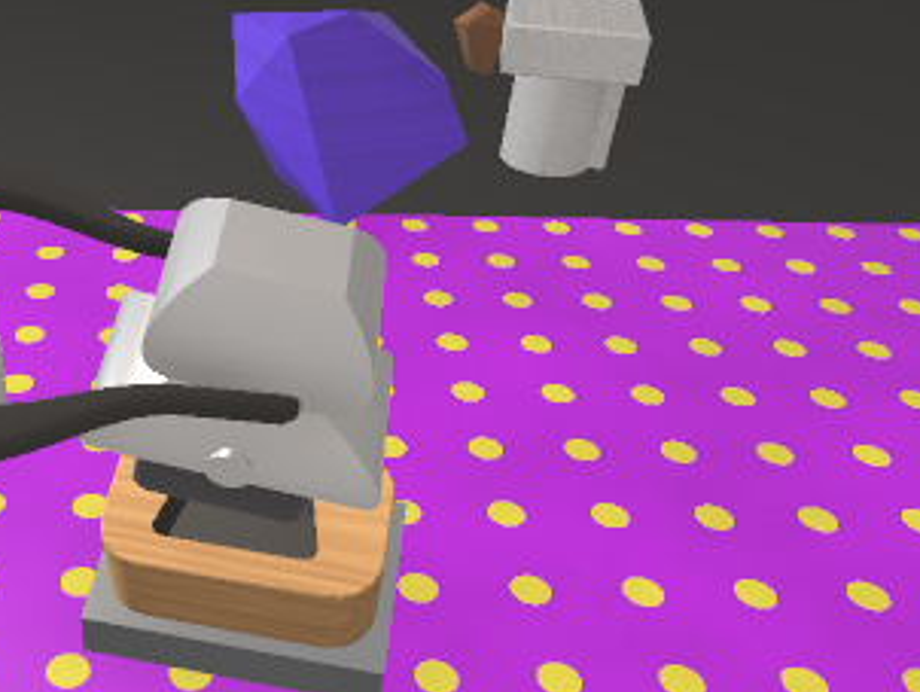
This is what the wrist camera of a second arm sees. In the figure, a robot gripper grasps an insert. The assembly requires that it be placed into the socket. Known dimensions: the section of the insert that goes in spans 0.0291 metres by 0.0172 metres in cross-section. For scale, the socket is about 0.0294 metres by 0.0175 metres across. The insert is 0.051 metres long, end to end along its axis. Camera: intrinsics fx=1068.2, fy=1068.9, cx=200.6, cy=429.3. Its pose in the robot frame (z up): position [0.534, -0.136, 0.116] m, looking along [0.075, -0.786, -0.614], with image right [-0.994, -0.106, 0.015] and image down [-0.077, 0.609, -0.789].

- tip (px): (224, 467)
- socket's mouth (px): (241, 506)
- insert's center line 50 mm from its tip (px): (284, 251)
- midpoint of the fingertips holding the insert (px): (289, 330)
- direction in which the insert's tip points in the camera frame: [-0.14, 0.61, 0.78]
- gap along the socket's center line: 10.7 mm
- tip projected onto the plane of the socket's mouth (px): (225, 502)
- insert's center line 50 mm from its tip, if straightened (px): (214, 249)
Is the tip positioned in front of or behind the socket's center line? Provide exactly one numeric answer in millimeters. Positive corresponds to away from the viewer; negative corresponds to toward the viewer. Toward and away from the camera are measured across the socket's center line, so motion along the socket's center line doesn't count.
0.8
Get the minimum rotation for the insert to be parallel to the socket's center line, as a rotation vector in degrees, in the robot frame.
[-1, 10, -3]
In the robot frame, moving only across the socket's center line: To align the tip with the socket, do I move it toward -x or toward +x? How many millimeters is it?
-x, 2.9 mm
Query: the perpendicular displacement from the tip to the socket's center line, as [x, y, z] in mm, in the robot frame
[-2.9, 0.5, 0.0]
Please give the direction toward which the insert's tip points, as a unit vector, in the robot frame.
[0.16, -0.23, -0.96]
